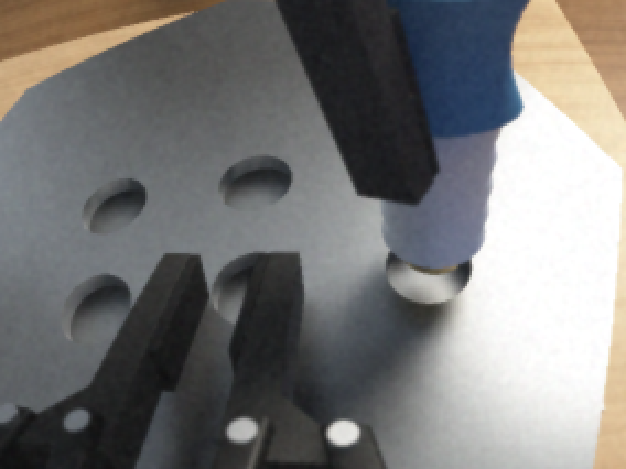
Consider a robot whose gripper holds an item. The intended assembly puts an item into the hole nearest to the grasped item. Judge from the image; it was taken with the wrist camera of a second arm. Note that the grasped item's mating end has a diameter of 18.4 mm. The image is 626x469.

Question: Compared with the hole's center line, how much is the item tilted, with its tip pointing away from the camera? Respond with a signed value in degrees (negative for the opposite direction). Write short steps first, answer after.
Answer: If it were straight, the item would be seen about 36° from end-on
It's seen about 42° from end-on
Its top leans 42 - 36 = 6° farther from the camera, so its tip points closer to the camera
=> -6
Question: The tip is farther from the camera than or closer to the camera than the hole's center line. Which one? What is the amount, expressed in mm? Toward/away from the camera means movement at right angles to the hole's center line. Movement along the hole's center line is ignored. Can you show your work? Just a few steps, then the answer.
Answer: Tip at [432, 250], hole at [428, 265]
Gap along the axis ≈ 5.4 mm
Pushed straight in, it lands at [432, 264]
Its miss has a component of 1.6 px farther from the camera
Scale that way ≈ 3.56 px/mm
Offset = 1.6 / 3.56 = 0.4 mm
=> 0.4 mm farther
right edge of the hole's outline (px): [472, 267]
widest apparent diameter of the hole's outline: 87 px
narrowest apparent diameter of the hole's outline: 72 px
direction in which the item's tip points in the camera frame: [0.00, 0.61, 0.80]
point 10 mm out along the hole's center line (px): [429, 240]
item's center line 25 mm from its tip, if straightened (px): [435, 174]
